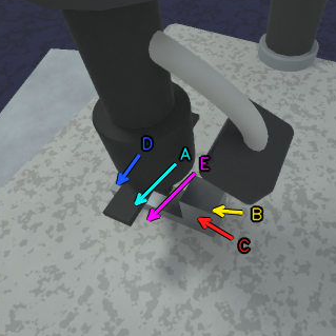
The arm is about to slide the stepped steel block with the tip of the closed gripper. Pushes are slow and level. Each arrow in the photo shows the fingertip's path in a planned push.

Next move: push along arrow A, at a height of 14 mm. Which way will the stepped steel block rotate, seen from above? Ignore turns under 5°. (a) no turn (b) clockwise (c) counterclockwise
c
